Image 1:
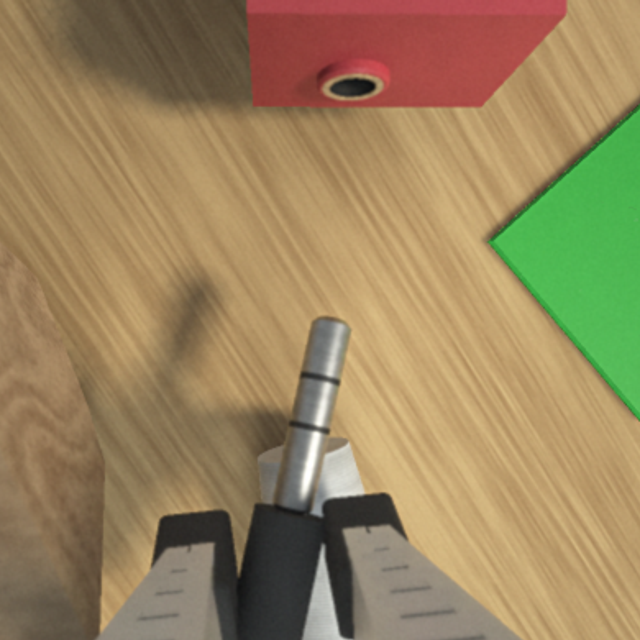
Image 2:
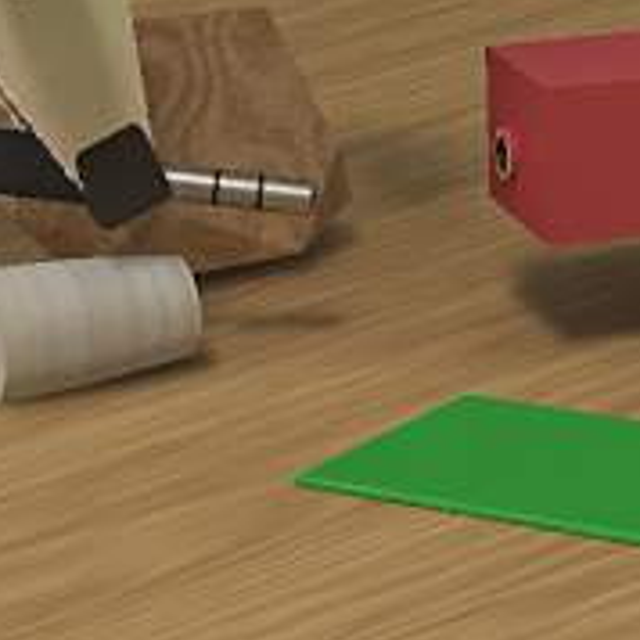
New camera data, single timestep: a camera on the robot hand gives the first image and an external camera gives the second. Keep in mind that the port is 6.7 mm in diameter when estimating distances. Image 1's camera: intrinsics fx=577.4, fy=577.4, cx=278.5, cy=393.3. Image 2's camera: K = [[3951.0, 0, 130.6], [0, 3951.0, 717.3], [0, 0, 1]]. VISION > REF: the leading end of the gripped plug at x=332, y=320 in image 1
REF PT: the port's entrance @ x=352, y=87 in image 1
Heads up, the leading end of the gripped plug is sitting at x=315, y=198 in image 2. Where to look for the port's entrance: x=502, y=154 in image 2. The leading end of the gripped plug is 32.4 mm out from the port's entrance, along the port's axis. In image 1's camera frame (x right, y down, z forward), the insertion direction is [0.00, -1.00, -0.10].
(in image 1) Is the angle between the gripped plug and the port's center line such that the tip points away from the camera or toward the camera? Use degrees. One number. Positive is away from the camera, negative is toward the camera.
11
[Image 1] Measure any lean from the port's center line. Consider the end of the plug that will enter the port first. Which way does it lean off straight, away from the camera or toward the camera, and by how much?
Away from the camera, 11°
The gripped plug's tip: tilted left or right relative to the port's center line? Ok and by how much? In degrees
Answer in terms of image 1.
12° right
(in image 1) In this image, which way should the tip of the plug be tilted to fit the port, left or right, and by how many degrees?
Left, 12 degrees
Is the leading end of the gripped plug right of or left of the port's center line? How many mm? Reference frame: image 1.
3 mm left
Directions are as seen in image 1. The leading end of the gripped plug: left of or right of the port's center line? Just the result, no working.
left
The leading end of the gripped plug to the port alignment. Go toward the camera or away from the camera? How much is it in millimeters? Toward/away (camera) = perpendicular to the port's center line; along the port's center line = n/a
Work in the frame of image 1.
4 mm toward
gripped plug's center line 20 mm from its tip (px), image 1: x=305, y=447
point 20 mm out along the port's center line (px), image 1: x=351, y=232
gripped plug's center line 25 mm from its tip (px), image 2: x=169, y=181
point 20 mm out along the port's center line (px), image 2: x=388, y=166
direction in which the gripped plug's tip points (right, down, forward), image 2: [0.99, 0.12, 0.00]
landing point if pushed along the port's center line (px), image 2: x=499, y=179
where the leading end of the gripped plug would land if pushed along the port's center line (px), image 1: x=333, y=101
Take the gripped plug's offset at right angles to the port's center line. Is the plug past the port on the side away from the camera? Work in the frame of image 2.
Yes
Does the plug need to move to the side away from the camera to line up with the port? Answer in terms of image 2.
No
